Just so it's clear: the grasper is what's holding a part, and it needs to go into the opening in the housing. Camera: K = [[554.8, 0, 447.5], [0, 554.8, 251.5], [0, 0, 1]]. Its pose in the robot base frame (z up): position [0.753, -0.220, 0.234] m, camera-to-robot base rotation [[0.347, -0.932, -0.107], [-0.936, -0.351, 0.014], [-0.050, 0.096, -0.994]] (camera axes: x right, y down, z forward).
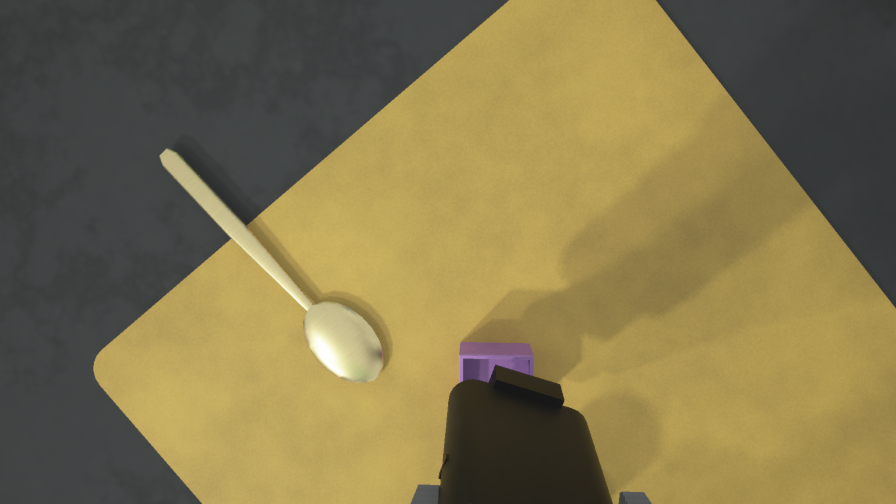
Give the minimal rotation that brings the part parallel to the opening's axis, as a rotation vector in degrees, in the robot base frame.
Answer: [-4, 11, 0]
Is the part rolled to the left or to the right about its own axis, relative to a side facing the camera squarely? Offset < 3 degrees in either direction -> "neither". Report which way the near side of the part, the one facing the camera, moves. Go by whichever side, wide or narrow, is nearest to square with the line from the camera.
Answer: Right
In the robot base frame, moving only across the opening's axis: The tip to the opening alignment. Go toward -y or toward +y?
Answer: +y
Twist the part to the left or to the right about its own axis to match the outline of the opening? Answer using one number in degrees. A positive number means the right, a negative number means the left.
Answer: -17
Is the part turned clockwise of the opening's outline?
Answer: Yes.
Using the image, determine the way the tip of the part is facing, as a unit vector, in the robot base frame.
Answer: [0.18, 0.06, -0.98]
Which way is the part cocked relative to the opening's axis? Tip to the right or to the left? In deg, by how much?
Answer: 2 degrees right
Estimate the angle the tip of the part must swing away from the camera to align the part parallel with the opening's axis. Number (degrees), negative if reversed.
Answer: +11
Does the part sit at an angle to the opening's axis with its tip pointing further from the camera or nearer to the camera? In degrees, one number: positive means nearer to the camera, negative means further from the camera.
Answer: +11
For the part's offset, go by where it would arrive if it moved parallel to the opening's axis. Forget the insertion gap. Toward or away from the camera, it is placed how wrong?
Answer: Too far away from the camera
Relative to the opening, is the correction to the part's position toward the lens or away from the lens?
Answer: Toward the lens
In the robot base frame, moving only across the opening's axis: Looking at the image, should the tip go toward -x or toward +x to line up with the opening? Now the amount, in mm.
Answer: 2.4 mm -x
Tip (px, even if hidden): (516, 401)
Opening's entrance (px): (495, 391)
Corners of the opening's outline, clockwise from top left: (463, 358), (530, 360), (528, 424), (462, 422)
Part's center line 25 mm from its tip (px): (521, 441)
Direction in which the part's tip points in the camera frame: [0.05, -0.29, 0.96]
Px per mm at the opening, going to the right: 2.5
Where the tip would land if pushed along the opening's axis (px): (514, 392)
